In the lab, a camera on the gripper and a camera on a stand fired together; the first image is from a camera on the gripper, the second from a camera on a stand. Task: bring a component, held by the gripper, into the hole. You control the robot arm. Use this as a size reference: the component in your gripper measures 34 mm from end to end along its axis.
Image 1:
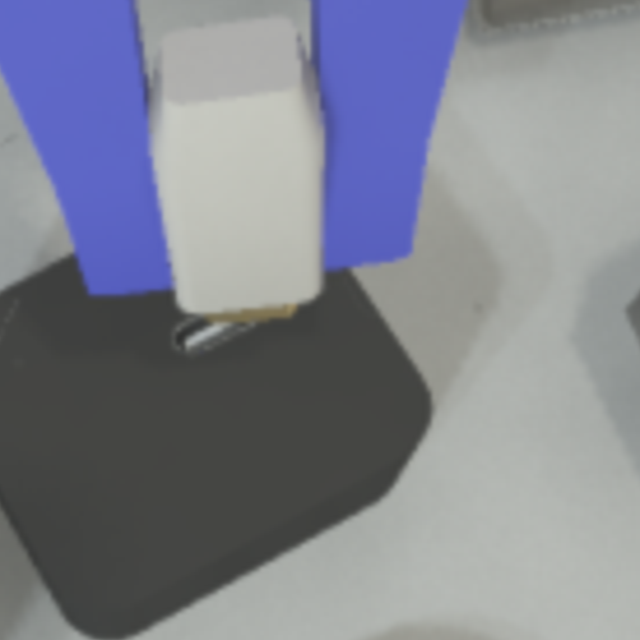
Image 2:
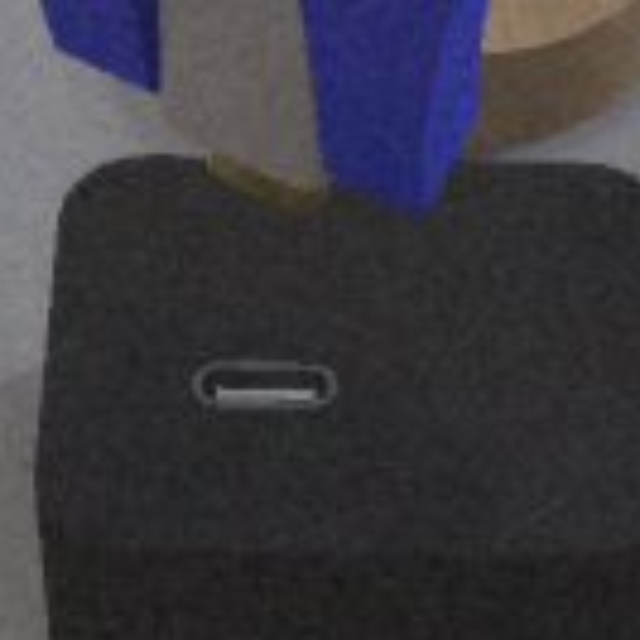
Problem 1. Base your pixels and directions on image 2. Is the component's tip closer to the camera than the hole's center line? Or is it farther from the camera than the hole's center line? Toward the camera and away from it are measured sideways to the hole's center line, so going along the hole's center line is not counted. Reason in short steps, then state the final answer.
Image 2: tip at (265, 182), hole at (264, 385)
Image 1: tip at (250, 310), hole at (215, 325)
Let g be the gap along the axis, d the offset away from image 2's camera, and s the offset to the right in image 2
s ≈ 0.5 mm
In image 2 it looks 13.1 mm out along the axis: 0.67 g + 0.74 d = 13.1
In image 1 it looks 1.7 mm out along the axis: 0.39 g - 0.7 d - 0.6 s = 1.7
Solving: g = 14.1 mm, d = 5.0 mm
Final answer: farther
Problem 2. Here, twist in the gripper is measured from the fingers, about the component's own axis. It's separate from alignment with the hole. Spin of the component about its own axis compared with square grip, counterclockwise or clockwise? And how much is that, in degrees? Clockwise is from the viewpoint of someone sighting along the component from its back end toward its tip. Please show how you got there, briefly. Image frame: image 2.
Across its tip, its midline runs from (210, 157) to (320, 207)
Square in the fingers, that would run from (210, 157) to (320, 207)
So it's rolled about 0°
Final answer: 0 degrees
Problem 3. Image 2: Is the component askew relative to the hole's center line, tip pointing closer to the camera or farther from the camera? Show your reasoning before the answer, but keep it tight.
Tip at (265, 182)
10 mm back along its center line: (267, 89)
If it were straight, that would be at (262, 70)
The difference has a component of 17.8 px closer to the camera
At about 11.25 px/mm, that's 17.8 / 11.25 = 1.6 mm
Its back end leans asin(1.6 / 10) = 9° that way, so its tip points farther from the camera
Final answer: farther
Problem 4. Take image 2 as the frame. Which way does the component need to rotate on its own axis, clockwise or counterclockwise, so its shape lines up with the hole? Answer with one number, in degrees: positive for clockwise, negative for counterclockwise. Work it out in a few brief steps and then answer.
Across its tip, its midline runs from (210, 157) to (320, 207)
Matched to the hole, that would run from (203, 179) to (328, 184)
So it's rolled about 26° clockwise
Final answer: -26
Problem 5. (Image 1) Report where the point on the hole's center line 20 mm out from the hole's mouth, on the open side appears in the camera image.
(226, 236)
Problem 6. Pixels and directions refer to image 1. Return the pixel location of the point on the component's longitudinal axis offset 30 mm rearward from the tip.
(232, 97)
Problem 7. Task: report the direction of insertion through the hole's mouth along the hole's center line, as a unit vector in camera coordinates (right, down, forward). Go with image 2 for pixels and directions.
[0.02, 0.54, 0.84]
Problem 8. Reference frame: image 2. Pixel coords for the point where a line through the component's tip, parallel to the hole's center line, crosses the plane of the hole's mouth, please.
(269, 329)
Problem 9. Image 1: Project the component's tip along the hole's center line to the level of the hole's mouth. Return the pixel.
(240, 366)
